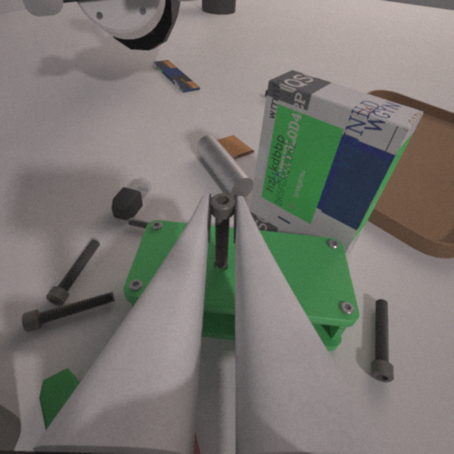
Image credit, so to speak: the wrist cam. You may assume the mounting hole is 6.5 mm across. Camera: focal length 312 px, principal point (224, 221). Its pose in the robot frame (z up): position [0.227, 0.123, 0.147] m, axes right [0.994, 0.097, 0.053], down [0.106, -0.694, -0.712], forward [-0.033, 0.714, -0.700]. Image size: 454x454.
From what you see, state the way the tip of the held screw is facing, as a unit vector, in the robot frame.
[0.03, 0.04, -1.00]
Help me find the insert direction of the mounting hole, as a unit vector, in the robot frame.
[0.00, 0.00, -1.00]
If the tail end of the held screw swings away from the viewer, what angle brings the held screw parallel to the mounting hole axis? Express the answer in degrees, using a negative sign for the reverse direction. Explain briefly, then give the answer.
Tip at (221, 263)
30 mm back along its center line: (222, 219)
If it were straight, that would be at (225, 217)
The difference has a component of 2.1 px toward the viewer
At about 1.72 px/mm, that's 2.1 / 1.72 = 1.2 mm
Its tail end leans asin(1.2 / 30) = 2° that way, so its tip points away from the viewer
Answer: +2
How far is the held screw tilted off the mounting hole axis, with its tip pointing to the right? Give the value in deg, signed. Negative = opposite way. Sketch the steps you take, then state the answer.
Tip at (221, 263)
30 mm back along its center line: (222, 219)
If it were straight, that would be at (225, 217)
The difference has a component of 2.5 px to the left
At about 2.48 px/mm, that's 2.5 / 2.48 = 1.0 mm
Its tail end leans asin(1.0 / 30) = 2° that way, so its tip points to the right
Answer: +2
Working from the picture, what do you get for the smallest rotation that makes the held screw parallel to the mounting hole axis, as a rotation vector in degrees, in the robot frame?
[-2, 2, 0]
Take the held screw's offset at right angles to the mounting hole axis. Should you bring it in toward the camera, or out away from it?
In toward the camera
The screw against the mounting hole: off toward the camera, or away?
away
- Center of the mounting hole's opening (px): (220, 265)
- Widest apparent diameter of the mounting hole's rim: 14 px
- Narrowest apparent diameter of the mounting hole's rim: 11 px
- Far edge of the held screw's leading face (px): (221, 258)
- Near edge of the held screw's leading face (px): (221, 268)
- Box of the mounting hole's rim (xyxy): [213, 260, 227, 271]
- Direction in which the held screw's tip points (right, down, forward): [-0.02, 0.69, 0.73]
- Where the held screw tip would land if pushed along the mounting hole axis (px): (221, 263)
